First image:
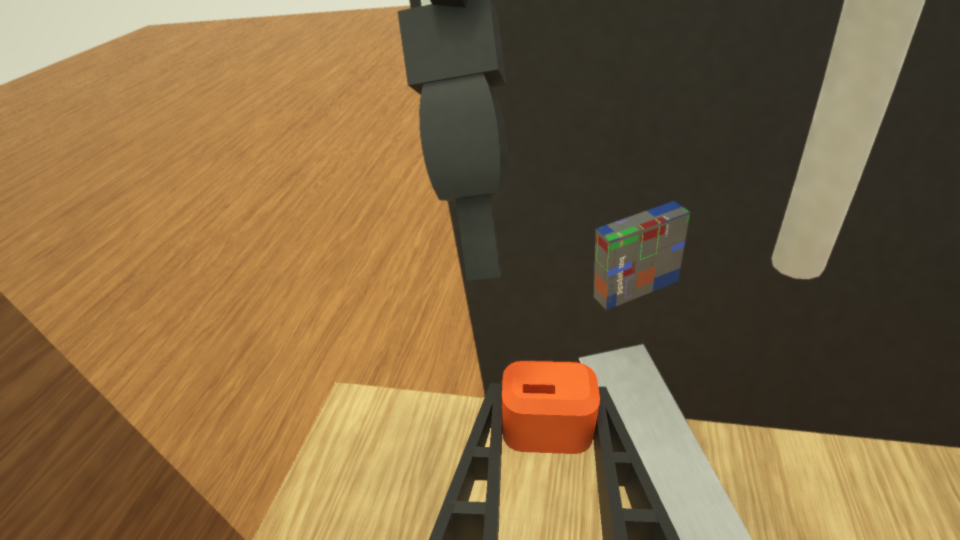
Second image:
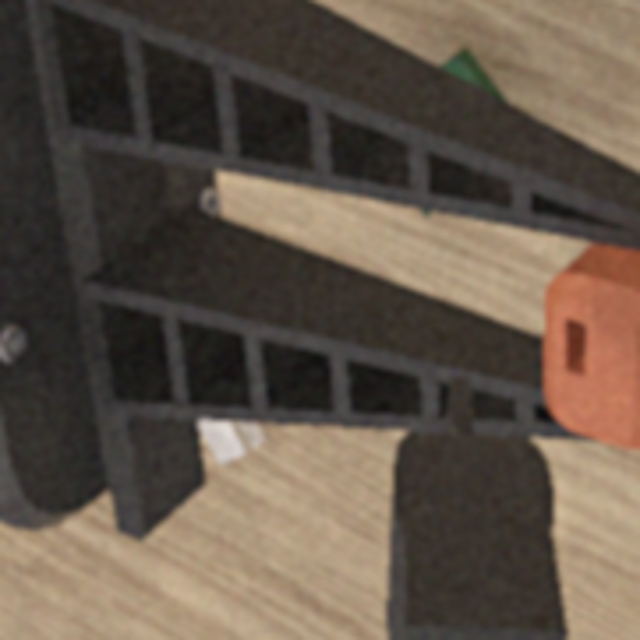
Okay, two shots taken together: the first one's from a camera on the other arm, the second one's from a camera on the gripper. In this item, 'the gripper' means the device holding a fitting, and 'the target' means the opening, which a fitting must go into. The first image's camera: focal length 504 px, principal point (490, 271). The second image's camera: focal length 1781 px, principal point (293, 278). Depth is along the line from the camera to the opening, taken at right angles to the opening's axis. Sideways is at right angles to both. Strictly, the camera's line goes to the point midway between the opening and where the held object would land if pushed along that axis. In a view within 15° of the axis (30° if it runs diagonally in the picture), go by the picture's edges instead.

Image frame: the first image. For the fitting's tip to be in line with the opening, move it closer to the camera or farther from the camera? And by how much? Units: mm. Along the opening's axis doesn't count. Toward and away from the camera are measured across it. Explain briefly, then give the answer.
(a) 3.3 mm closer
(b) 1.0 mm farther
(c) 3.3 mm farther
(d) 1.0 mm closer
The first image: tip at (484, 278), opening at (538, 388)
The second image: tip at (458, 405), opening at (574, 348)
Let g be the gap along the axis, d the offset away from the first image's camera, and s the offset to the right in the first image
s ≈ -11.5 mm
In the first image it looks 19.7 mm out along the axis: 0.61 g + 0.79 d + 0.07 s = 19.7
In the second image it looks 11.7 mm out along the axis: 0.68 g - 0.43 d + 0.59 s = 11.7
Solving: g = 29.3 mm, d = 3.3 mm
=> a

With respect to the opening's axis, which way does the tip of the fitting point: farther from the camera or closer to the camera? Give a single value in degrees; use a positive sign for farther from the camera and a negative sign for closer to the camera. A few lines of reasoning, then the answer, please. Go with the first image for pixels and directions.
If it were straight, the fitting would be seen about 50° from end-on
It's seen about 83° from end-on
Its tail end leans 83 - 50 = 33° farther from the camera, so its tip points closer to the camera
=> -33

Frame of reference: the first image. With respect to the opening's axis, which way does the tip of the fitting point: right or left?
right
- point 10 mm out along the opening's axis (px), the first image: (540, 359)
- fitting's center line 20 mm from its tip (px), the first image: (470, 173)
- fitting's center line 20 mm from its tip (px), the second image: (465, 513)
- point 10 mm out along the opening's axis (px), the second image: (530, 393)
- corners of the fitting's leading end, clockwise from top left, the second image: (450, 374), (470, 375), (466, 436), (446, 435)
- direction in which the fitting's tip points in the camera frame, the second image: [0.05, -0.40, 0.92]
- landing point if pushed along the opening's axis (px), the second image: (600, 266)
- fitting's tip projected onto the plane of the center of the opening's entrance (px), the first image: (488, 375)

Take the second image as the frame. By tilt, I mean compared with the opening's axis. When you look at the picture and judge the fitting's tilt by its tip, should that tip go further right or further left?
The tip should go further right.

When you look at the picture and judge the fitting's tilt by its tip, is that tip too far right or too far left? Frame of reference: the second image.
The tip is too far left.

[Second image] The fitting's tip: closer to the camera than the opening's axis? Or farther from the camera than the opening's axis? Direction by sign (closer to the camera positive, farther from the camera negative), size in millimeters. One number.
11.2

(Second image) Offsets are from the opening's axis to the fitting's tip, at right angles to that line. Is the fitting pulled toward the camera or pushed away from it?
pulled
